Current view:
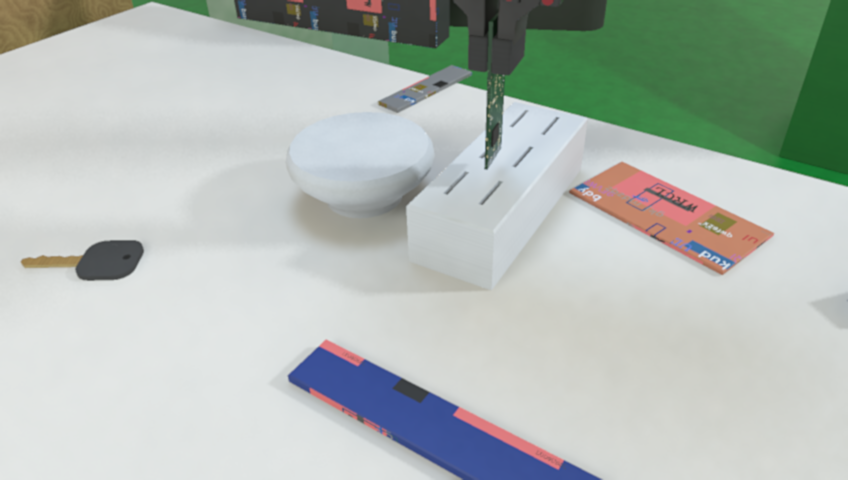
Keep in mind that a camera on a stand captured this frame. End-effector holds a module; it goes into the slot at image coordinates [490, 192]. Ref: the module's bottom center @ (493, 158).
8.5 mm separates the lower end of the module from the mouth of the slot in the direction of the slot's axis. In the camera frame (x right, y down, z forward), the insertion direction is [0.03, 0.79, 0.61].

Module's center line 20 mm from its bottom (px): (494, 120)
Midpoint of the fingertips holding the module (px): (496, 63)
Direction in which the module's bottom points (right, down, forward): [0.03, 0.79, 0.61]
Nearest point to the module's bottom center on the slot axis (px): (491, 176)
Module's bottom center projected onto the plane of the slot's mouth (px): (492, 174)
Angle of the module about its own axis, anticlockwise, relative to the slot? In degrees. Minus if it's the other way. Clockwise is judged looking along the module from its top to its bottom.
+7
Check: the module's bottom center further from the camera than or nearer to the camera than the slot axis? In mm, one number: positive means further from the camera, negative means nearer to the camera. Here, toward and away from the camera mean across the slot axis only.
+16
